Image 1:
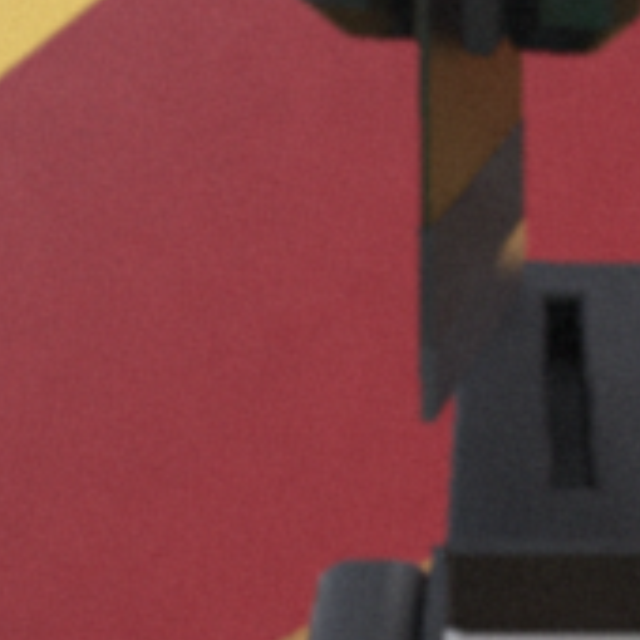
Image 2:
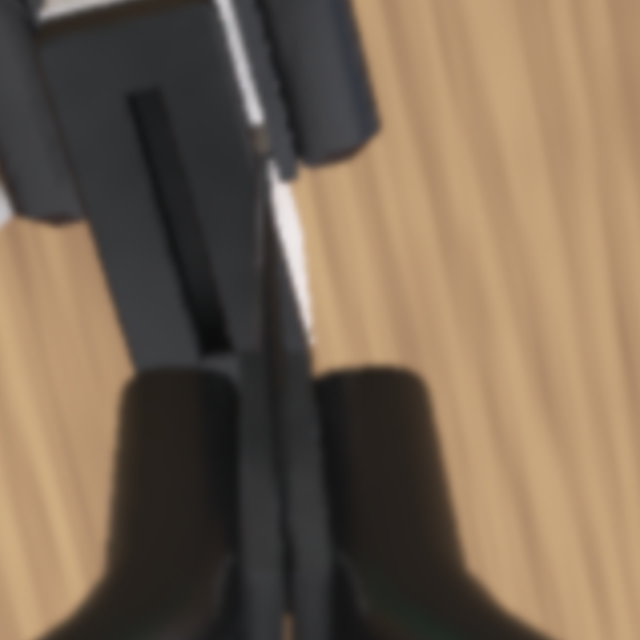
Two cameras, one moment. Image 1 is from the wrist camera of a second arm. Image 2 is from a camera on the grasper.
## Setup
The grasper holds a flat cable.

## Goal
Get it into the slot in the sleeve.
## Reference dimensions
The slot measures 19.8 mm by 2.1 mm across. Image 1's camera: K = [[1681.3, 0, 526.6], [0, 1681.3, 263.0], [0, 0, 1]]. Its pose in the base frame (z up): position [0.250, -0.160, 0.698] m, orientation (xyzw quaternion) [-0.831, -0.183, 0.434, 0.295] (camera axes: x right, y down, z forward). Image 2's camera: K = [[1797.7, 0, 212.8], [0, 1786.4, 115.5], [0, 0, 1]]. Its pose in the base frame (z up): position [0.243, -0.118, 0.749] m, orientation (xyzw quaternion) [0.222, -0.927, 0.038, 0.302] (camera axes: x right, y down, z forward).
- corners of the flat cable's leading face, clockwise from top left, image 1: (510, 281), (523, 282), (435, 423), (419, 421)
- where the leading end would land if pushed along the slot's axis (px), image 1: (476, 359)
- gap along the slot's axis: 0.001 m
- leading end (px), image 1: (476, 345)
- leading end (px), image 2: (260, 248)
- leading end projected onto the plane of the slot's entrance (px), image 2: (260, 242)

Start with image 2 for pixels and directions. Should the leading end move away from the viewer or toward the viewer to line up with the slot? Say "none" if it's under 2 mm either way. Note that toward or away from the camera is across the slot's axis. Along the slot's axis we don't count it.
none

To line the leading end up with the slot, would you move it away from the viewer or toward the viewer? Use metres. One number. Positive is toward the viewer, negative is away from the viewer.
0.001

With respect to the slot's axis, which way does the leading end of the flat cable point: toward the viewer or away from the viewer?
toward

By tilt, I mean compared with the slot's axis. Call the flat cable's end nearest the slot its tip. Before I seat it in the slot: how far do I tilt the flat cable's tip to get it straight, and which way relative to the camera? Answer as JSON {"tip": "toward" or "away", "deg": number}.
{"tip": "away", "deg": 4}
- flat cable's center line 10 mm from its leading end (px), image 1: (476, 167)

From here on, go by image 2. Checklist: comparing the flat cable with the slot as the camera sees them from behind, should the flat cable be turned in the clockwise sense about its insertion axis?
No
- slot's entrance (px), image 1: (567, 380)
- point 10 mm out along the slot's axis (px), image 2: (177, 305)
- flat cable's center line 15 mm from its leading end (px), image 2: (270, 385)
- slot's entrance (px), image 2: (180, 229)
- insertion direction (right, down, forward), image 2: [0.00, -0.40, 0.92]

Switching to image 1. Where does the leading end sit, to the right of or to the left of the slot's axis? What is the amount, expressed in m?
left, 0.005 m

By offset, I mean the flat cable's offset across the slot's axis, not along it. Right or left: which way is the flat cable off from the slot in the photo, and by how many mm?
Left, 5 mm
